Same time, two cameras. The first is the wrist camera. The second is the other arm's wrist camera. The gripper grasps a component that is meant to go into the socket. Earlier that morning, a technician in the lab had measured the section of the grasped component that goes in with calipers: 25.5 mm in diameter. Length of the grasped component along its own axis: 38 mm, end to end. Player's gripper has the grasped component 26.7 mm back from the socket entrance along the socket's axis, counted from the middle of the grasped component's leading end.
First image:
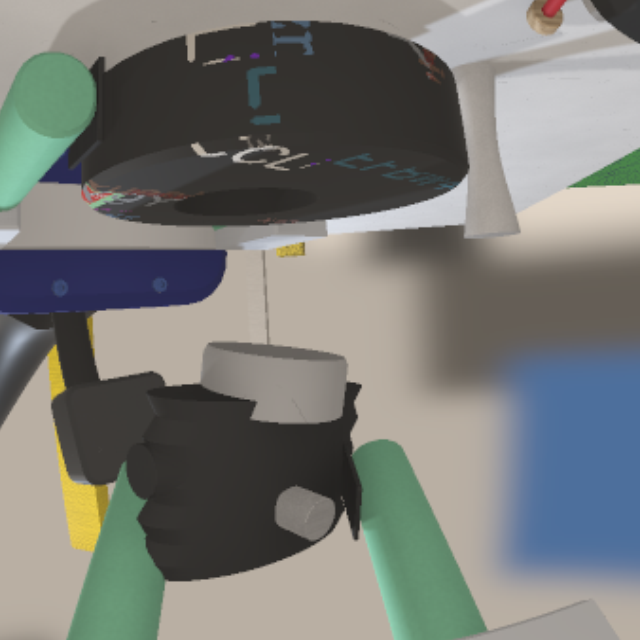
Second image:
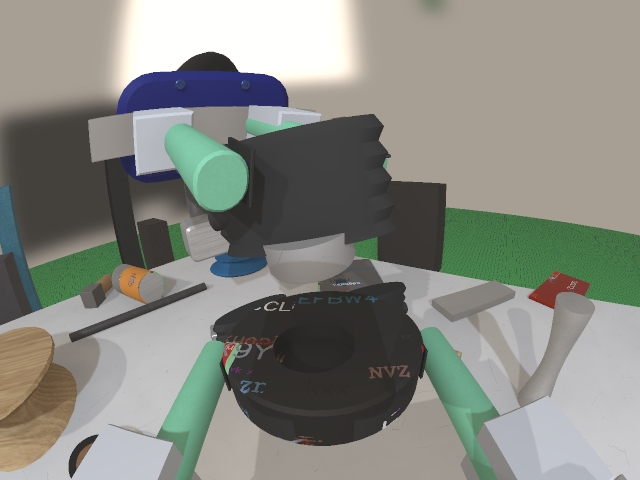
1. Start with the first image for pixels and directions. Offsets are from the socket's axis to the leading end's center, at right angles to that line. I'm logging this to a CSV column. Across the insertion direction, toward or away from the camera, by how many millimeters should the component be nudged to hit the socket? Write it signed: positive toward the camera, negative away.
-2.5
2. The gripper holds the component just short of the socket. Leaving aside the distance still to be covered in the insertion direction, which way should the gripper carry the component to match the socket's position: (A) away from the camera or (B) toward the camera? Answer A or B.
A
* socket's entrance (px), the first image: [246, 203]
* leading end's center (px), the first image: [276, 350]
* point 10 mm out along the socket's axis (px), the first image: [249, 258]
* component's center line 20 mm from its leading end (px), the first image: [264, 459]
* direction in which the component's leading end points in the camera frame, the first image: [0.11, -0.99, 0.10]
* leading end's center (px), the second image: [312, 262]
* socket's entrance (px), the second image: [314, 344]
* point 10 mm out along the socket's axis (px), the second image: [311, 318]
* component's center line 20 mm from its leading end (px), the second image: [297, 195]
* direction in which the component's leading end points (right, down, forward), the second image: [0.19, 0.91, 0.36]
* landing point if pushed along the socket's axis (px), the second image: [318, 336]
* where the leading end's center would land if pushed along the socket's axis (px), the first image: [266, 199]
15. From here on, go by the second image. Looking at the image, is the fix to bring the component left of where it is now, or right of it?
The fix is to bring it left.
